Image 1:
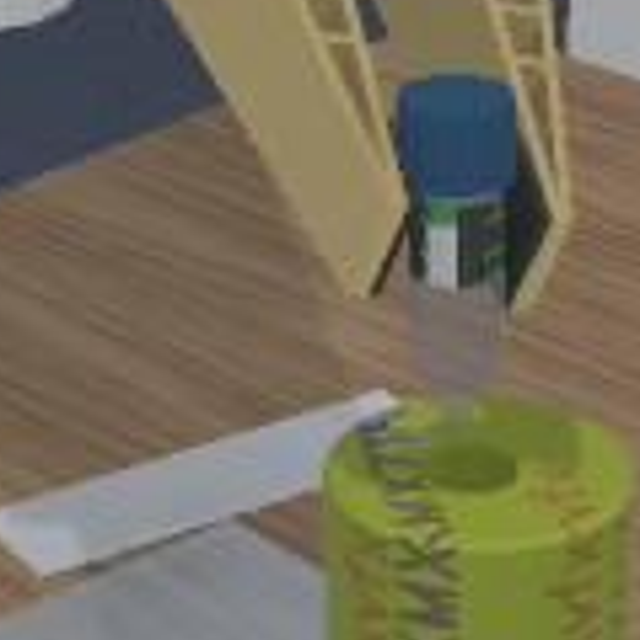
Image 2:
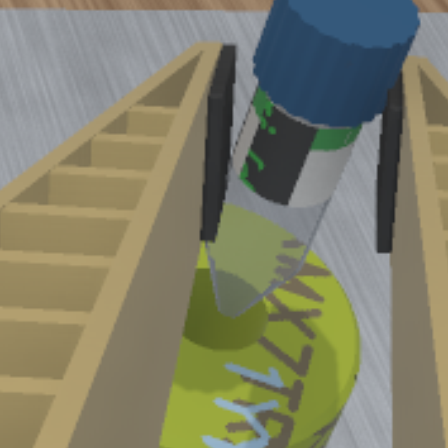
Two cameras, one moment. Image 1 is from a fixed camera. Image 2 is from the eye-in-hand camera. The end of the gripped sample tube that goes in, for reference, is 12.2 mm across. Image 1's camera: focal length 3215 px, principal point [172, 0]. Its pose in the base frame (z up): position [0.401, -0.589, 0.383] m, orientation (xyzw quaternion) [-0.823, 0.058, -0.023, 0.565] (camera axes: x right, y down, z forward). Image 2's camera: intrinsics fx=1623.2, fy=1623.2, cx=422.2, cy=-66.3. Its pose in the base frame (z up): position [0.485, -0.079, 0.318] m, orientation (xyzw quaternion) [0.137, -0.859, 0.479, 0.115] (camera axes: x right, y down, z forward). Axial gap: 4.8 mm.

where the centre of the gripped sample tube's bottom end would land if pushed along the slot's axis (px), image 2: [218, 334]
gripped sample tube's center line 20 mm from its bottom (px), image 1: [455, 288]
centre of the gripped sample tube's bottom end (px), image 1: [454, 423]
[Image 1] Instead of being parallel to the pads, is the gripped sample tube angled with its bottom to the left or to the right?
right
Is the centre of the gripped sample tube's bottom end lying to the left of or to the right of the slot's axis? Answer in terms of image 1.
left
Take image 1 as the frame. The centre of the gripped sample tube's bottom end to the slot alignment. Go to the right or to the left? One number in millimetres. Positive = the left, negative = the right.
-2.0
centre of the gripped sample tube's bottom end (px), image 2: [229, 307]
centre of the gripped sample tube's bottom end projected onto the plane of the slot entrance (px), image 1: [454, 455]
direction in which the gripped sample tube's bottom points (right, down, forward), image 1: [0.03, 0.93, 0.36]
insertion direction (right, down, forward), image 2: [-0.33, 0.79, 0.51]
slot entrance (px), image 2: [216, 308]
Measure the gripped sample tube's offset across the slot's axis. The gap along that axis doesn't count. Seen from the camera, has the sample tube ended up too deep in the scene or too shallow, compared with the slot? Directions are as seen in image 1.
Too deep
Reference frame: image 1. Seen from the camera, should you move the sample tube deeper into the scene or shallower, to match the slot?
Shallower
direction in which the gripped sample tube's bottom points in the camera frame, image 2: [-0.33, 0.79, 0.51]
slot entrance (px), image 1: [470, 468]
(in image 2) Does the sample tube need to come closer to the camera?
No.
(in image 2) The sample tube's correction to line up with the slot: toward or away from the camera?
Away
